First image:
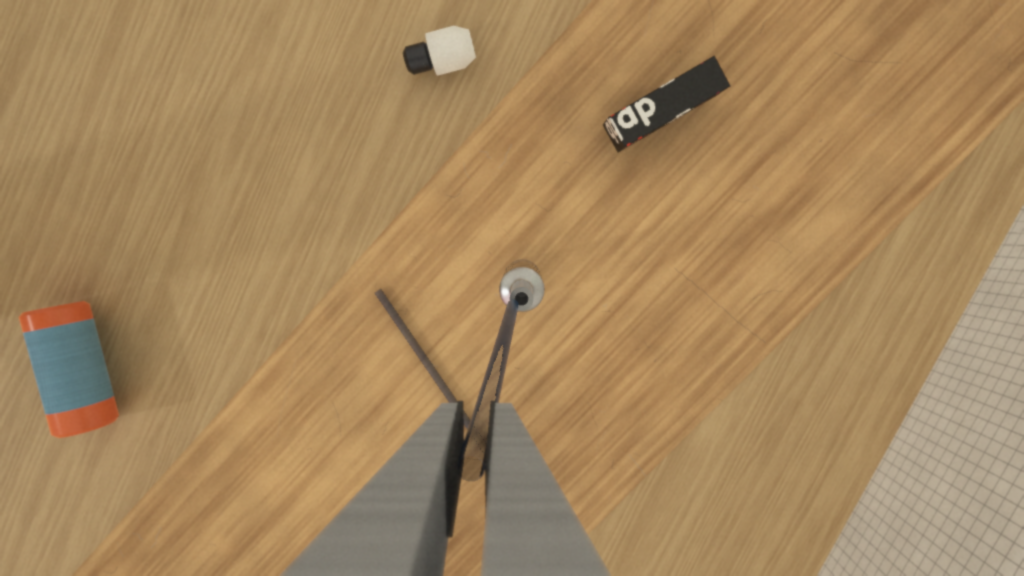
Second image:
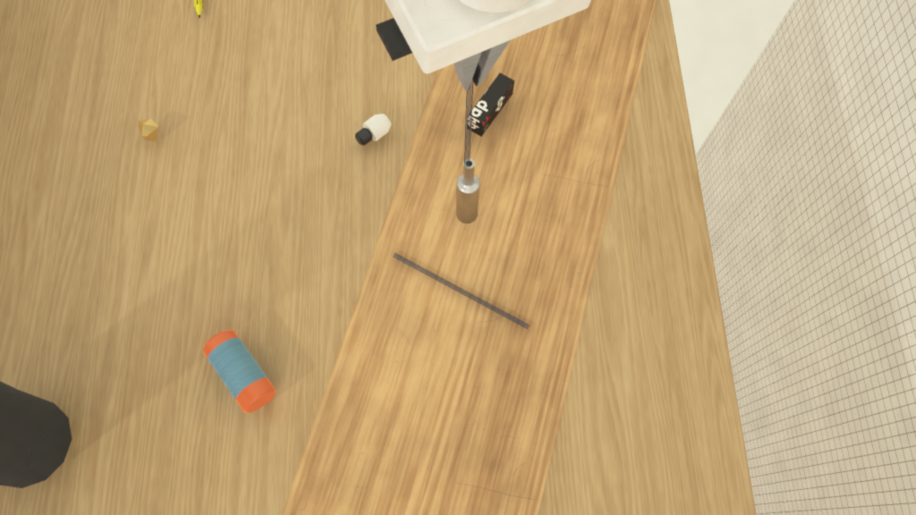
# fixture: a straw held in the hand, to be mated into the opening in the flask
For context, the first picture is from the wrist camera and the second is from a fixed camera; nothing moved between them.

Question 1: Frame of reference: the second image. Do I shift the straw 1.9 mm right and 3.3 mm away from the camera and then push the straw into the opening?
Not yet. Swing the straw's tail end 3.5 deg away from the camera, pivoting on its tip. Then make that move, and slide it straight in.
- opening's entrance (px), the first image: (521, 298)
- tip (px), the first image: (512, 305)
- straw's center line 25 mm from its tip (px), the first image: (509, 318)
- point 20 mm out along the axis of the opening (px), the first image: (521, 305)
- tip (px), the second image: (466, 164)
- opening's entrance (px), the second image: (469, 163)
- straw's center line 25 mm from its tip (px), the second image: (467, 151)
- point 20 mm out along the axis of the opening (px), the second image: (469, 151)
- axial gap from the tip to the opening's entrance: 4.3 mm
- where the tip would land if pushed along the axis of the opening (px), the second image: (466, 167)
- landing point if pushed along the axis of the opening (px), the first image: (513, 303)
